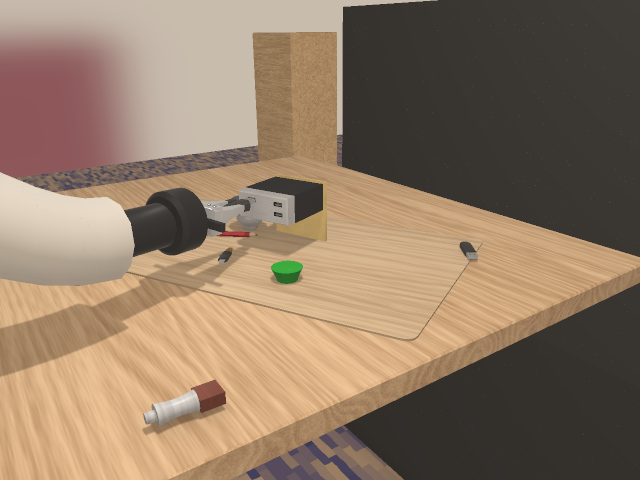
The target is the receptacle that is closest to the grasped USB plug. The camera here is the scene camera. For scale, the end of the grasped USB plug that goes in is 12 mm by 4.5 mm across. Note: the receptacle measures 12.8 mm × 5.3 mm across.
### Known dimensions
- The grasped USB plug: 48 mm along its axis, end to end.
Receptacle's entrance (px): (251, 199)
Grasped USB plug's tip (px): (251, 199)
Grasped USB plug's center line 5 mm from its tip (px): (249, 200)
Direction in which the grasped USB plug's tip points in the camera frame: [0.54, -0.30, 0.79]
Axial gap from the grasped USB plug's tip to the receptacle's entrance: 0.7 mm
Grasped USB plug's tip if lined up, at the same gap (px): (251, 199)
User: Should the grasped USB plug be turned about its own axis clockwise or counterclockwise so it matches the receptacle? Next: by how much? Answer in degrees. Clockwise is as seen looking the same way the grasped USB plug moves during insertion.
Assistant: Can't tell exactly from this view: somewhere between 14° clockwise and 20° counterclockwise. I'd look again from closer, or from another side.
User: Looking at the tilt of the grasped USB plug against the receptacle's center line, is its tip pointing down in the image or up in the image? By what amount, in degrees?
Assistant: Can't tell exactly from this view: probably between 28° up and 8° down. I'd look again from closer, or from another side.
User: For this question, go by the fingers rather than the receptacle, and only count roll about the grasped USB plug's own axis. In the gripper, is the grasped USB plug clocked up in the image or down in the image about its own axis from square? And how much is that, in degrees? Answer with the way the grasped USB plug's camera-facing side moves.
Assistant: Unclear from this view: probably between 11° up and 23° down. I'd look again from closer, or from another side.
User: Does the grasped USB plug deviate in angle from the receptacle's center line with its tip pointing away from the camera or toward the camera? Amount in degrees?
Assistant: Hard to tell from this view: somewhere between 20° toward and 16° away. I'd look again from closer, or from another side.
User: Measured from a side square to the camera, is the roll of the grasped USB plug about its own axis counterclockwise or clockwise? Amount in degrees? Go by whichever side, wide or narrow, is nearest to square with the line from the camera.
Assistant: Can't tell exactly from this view: somewhere between 50° clockwise and 16° clockwise. I'd look again from closer, or from another side.
